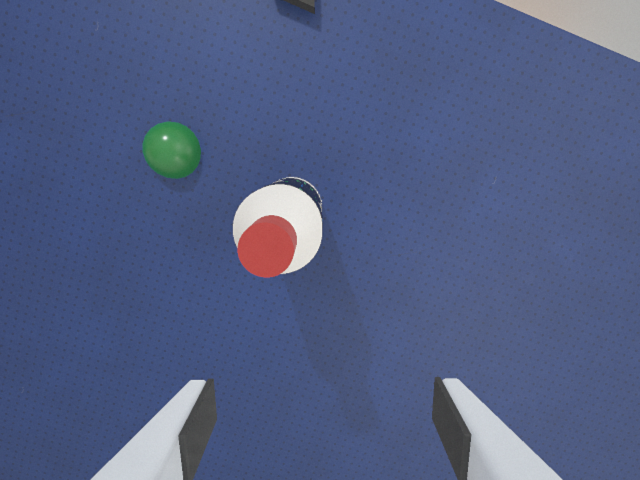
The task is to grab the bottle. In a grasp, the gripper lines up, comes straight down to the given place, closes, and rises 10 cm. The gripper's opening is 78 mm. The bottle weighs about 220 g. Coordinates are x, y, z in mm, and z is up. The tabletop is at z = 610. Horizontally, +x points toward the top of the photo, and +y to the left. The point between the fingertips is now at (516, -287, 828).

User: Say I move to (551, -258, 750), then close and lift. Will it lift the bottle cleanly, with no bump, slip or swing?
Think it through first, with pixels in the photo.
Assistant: Open fingertips: (200, 249) and (341, 248)
Their height above the table: 140 mm
Way in: clear.
The fingers overlap it by 20 mm from their tips.
Width at the pads: 27 mm
Once gripped, the pads press on it head-on.
Weight: about 220 g
Center of mass: (284, 219), 5 mm horizontally from the middle of where it's gripped
The pads can hold that.
Answer: Yes
